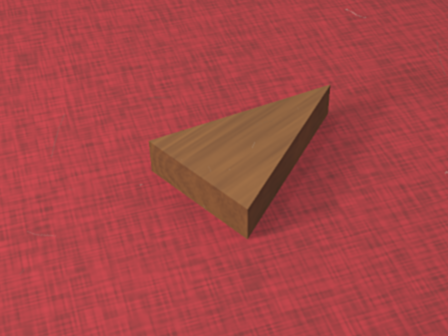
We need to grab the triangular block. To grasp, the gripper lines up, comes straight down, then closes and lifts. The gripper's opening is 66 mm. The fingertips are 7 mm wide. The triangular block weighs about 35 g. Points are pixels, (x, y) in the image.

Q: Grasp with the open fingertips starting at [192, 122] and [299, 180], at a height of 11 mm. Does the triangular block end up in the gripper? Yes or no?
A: Yes
